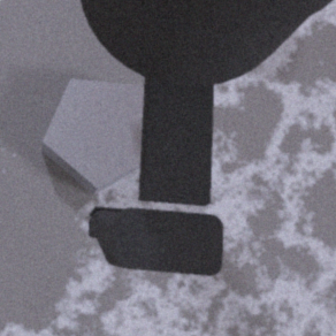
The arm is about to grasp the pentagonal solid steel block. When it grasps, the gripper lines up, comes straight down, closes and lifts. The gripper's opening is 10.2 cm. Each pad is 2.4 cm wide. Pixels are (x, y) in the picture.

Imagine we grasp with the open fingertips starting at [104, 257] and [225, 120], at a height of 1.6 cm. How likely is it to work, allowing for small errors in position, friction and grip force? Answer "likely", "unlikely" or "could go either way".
unlikely
